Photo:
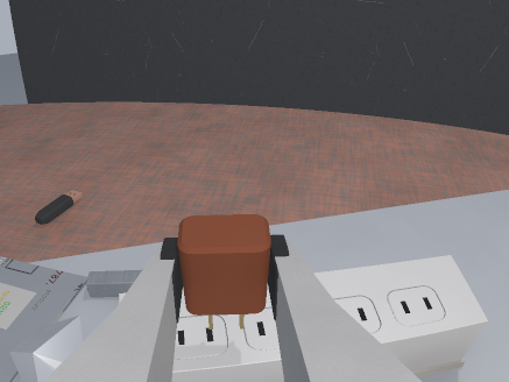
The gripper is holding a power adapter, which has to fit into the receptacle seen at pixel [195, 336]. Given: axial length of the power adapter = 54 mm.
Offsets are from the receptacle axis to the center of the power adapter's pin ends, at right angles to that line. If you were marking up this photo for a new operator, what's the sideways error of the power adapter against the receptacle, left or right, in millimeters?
Right, 13.6 mm
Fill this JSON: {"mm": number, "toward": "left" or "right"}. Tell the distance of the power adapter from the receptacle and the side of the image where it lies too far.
{"mm": 13.6, "toward": "right"}
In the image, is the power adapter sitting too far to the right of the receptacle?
Yes
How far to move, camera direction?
2.4 mm away from the camera.
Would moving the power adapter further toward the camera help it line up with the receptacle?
No
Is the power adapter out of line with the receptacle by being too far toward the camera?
Yes
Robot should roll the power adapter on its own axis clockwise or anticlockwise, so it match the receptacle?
anticlockwise
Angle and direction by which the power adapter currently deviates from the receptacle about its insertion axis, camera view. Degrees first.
6° clockwise
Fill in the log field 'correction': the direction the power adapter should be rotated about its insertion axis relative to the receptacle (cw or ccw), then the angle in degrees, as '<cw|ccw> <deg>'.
ccw 6
